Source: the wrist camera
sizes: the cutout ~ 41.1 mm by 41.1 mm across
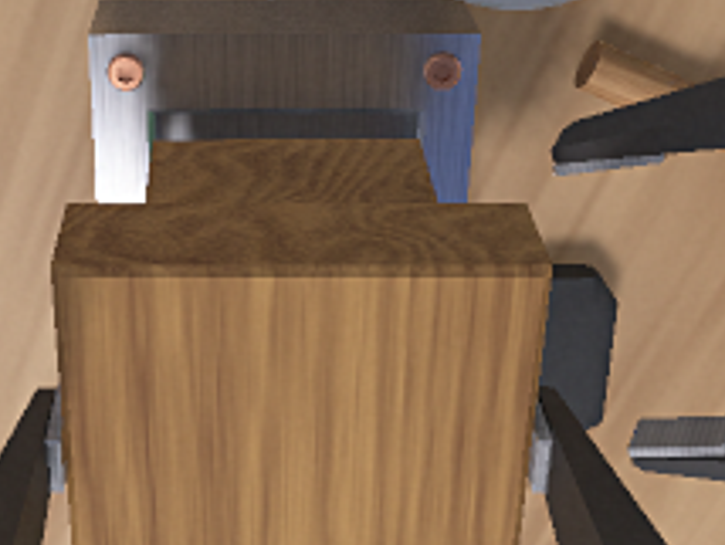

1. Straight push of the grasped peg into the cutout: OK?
Yes. It's lined up and straight, so guide it straight in.
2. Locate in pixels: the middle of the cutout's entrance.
[284, 237]
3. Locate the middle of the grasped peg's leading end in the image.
[284, 257]
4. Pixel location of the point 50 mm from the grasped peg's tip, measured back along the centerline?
[294, 423]
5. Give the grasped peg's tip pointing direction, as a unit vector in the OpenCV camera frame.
[0.00, -0.52, 0.86]
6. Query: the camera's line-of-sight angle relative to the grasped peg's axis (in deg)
25°
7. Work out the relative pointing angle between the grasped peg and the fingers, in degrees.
0°
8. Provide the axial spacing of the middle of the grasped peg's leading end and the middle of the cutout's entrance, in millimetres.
7.6 mm
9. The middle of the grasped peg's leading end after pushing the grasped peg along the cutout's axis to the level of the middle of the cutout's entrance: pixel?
[283, 237]
